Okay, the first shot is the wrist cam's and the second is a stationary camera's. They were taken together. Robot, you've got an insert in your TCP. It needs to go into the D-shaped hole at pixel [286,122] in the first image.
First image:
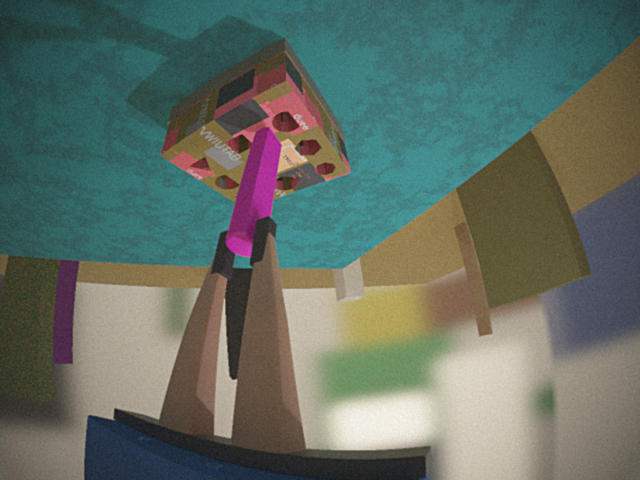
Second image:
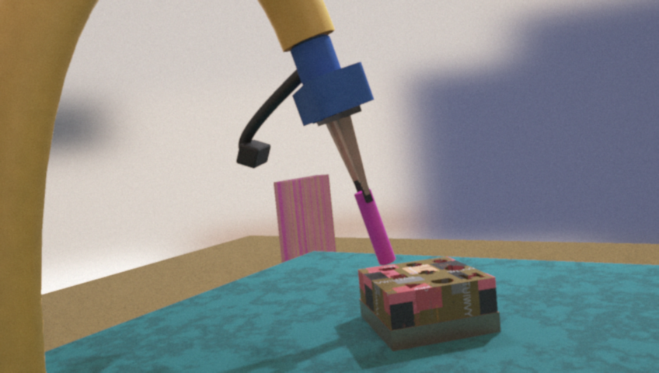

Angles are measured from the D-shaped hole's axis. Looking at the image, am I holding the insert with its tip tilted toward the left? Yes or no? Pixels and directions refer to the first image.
No
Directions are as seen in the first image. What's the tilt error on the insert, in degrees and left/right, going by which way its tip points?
7° right
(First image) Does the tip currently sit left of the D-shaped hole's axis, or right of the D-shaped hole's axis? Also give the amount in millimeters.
left, 12 mm
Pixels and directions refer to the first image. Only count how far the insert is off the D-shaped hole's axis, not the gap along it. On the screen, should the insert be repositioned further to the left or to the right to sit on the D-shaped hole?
It should be repositioned further to the right.
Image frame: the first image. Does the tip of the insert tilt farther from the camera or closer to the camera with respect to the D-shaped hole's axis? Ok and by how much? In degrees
farther, 13°
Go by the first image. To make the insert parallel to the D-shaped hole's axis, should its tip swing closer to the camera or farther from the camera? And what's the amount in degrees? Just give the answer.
closer, 13°
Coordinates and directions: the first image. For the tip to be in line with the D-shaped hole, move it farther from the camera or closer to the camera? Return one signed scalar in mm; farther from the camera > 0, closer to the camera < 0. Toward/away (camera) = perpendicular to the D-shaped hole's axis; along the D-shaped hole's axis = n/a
-4
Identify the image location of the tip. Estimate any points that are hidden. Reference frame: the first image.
(268, 138)
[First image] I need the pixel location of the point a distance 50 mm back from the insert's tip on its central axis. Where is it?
(256, 194)
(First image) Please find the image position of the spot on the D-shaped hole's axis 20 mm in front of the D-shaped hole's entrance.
(288, 144)
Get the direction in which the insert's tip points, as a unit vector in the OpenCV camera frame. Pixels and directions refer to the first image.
[0.00, -0.82, 0.58]
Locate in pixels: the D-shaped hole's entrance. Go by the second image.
(387, 268)
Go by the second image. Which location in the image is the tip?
(387, 261)
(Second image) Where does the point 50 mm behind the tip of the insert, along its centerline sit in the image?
(372, 218)
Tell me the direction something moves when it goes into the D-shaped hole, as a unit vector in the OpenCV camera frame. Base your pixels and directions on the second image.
[0.10, 0.99, 0.07]
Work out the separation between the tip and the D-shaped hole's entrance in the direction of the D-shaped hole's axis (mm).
10 mm
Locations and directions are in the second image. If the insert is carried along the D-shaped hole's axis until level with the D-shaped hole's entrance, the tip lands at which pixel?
(388, 271)
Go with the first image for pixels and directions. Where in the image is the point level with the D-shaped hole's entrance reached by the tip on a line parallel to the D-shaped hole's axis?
(268, 127)
